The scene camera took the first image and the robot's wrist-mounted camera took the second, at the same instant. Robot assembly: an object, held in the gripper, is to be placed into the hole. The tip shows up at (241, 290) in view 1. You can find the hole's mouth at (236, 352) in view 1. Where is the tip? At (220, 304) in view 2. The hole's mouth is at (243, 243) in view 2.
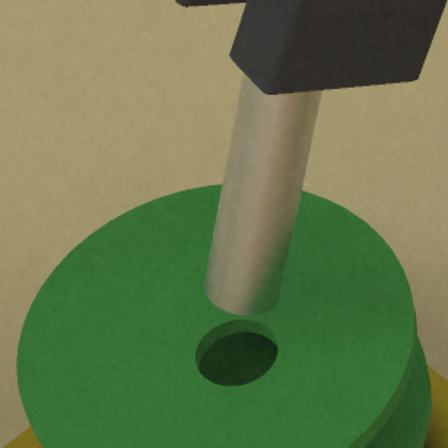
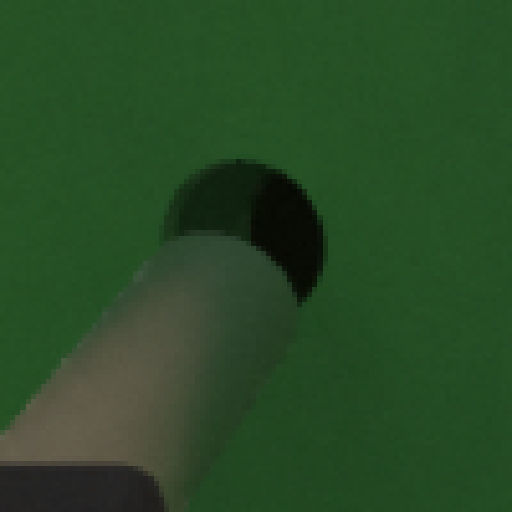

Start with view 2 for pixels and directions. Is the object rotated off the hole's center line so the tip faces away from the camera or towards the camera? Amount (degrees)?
Towards, 3°
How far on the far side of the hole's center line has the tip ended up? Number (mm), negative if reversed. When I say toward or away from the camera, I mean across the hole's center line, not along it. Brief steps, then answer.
View 2: tip at (220, 304), hole at (243, 243)
View 1: tip at (241, 290), hole at (236, 352)
Let g be the gap along the axis, d the offset away from view 2's camera, and s the offset downward in view 2
s ≈ 3.9 mm
In view 2 it looks 2.0 mm out along the axis: 0.33 g + 0.94 d - 0.03 s = 2.0
In view 1 it looks 7.8 mm out along the axis: 0.63 g - 0.69 d + 0.34 s = 7.8
Solving: g = 9.2 mm, d = -1.0 mm
Final answer: -1.0
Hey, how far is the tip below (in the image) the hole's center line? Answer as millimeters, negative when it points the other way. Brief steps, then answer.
Tip at (220, 304), hole at (243, 243)
Gap along the axis ≈ 9.2 mm
Pushed straight in, it lands at (266, 297)
Its miss has a component of 56.4 px down in the image
Scale that way ≈ 14.43 px/mm
Offset = 56.4 / 14.43 = 3.9 mm
Final answer: 3.9
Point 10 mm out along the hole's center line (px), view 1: (223, 307)
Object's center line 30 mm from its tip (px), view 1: (276, 114)
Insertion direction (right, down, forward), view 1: [0.15, 0.59, 0.79]
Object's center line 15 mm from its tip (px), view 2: (142, 409)
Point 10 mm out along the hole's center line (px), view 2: (191, 247)
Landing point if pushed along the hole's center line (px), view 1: (253, 332)
